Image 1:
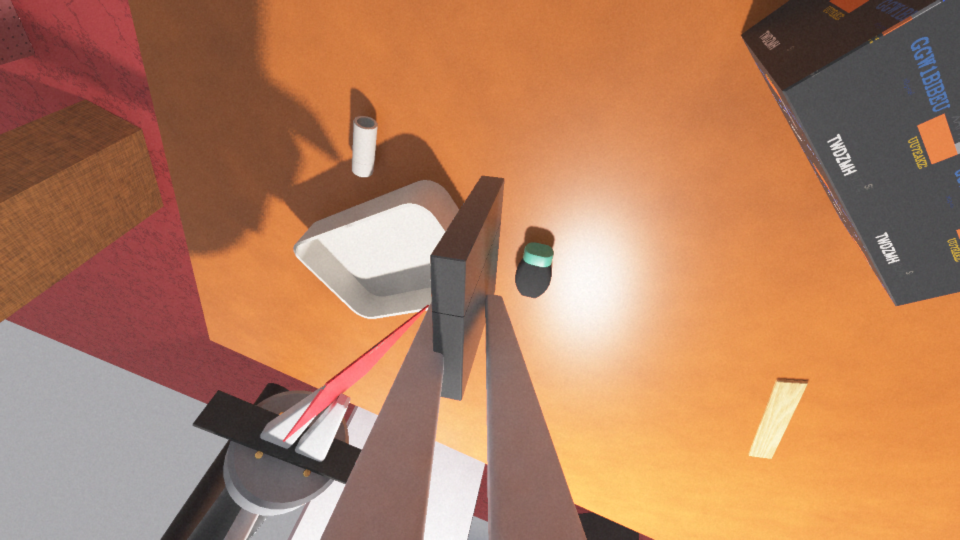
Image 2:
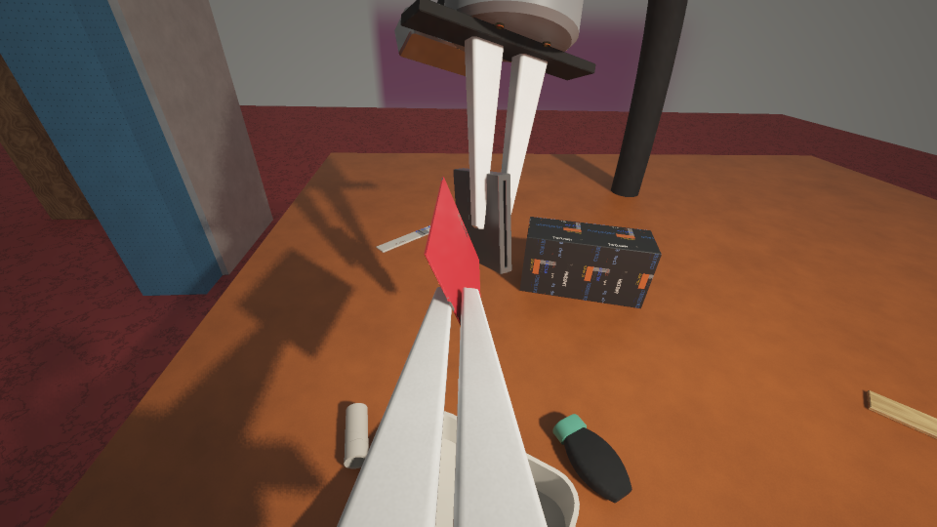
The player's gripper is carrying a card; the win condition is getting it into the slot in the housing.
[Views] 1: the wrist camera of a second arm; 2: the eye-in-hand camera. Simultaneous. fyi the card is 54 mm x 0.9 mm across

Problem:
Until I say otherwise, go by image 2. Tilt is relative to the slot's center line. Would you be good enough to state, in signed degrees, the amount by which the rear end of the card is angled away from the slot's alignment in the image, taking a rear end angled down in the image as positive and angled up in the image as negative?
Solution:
+22°
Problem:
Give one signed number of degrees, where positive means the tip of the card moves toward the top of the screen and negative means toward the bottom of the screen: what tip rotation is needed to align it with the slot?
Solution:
-22
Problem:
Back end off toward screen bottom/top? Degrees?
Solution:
Toward screen bottom, 22°
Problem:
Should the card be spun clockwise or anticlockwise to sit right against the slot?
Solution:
clockwise
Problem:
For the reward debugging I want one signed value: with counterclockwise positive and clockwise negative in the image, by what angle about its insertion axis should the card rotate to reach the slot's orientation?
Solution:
-20°
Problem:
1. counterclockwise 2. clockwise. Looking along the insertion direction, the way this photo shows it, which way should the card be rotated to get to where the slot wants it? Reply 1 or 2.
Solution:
2
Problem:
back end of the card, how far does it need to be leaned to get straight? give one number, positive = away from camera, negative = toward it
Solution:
+26°
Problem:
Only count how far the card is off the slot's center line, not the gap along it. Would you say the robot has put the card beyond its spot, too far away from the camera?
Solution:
No
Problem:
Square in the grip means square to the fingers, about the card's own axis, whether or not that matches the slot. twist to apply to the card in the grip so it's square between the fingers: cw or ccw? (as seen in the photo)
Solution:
cw
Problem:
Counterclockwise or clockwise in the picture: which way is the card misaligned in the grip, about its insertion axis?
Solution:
counterclockwise
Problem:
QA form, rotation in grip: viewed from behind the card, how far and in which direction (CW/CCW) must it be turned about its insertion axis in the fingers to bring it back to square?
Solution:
25° CW
